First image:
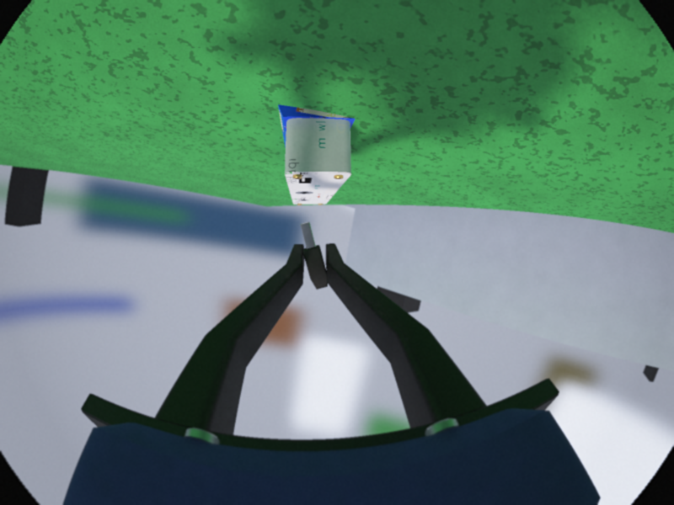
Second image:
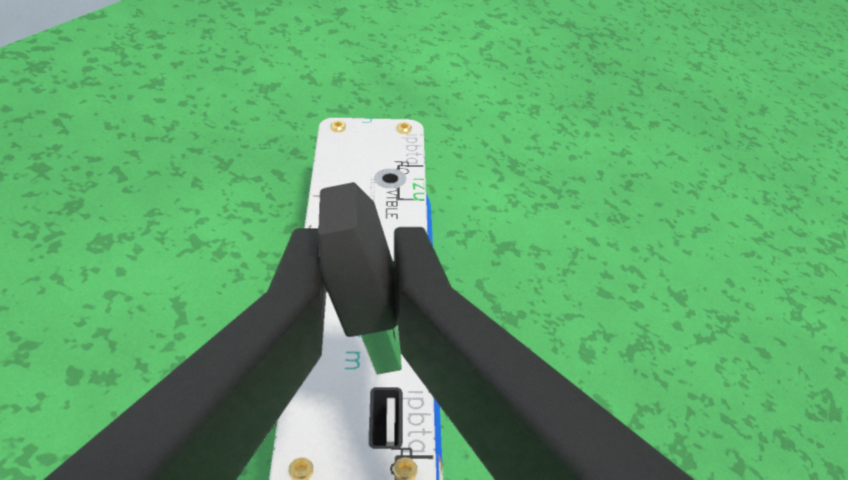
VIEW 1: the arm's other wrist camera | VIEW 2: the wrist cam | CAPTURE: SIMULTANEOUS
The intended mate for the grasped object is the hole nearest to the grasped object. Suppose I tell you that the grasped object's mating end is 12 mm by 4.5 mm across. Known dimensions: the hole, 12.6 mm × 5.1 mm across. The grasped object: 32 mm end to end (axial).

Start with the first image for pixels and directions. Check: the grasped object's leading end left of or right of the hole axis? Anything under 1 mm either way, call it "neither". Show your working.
Tip at (305, 223), hole at (305, 180)
Gap along the axis ≈ 21.1 mm
Pushed straight in, it lands at (305, 180)
Its miss has a component of 0.1 px left
Scale that way ≈ 2.04 px/mm
Offset = 0.1 / 2.04 = 0.0 mm
Final answer: neither
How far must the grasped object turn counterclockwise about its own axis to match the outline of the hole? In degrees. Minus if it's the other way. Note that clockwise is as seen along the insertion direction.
-3
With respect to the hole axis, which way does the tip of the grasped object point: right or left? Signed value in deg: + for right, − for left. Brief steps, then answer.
Tip at (305, 223)
30 mm back along its center line: (320, 282)
If it were straight, that would be at (306, 284)
The difference has a component of 14.3 px right
At about 2.02 px/mm, that's 14.3 / 2.02 = 7.1 mm
Its tail end leans asin(7.1 / 30) = 14° that way, so its tip points left
Final answer: -14
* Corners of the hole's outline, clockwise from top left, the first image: (299, 177), (310, 177), (309, 183), (300, 183)
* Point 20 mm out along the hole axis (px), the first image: (305, 221)
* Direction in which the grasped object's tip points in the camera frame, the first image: [-0.25, -0.97, -0.08]
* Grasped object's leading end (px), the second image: (387, 345)
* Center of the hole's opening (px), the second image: (386, 416)
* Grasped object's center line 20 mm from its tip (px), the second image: (358, 264)
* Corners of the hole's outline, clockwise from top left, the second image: (373, 389), (399, 389), (399, 446), (371, 445)
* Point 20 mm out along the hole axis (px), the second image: (387, 349)
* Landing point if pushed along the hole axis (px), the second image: (386, 416)
